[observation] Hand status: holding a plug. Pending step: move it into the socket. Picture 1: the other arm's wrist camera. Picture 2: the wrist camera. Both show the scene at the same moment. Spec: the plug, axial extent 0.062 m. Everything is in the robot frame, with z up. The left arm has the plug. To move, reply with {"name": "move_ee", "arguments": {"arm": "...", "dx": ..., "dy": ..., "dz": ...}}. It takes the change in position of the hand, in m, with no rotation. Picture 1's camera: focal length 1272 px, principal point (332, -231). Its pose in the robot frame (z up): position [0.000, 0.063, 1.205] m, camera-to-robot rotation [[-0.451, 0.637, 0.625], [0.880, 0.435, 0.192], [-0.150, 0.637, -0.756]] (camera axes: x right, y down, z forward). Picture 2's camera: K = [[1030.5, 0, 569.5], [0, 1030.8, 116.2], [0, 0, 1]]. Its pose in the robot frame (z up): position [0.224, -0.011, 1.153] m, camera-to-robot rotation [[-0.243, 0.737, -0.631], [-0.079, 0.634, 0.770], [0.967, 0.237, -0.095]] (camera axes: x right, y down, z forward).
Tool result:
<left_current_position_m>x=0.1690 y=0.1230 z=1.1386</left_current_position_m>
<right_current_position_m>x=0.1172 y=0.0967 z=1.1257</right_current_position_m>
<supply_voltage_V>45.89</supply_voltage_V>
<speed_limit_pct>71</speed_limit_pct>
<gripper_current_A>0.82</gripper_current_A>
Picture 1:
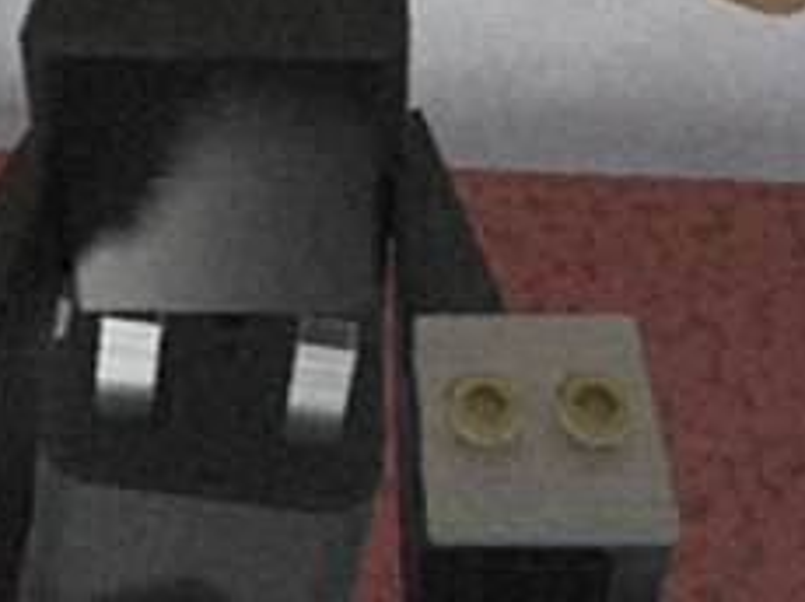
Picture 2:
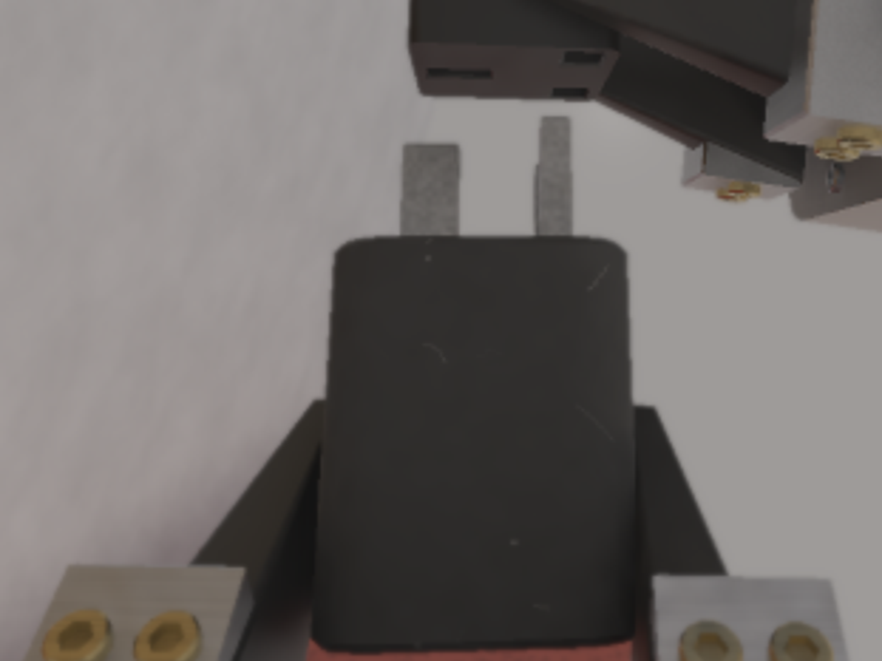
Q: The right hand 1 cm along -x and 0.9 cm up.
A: {"name": "move_ee", "arguments": {"arm": "right", "dx": -0.0100, "dy": 0.0000, "dz": 0.0090}}
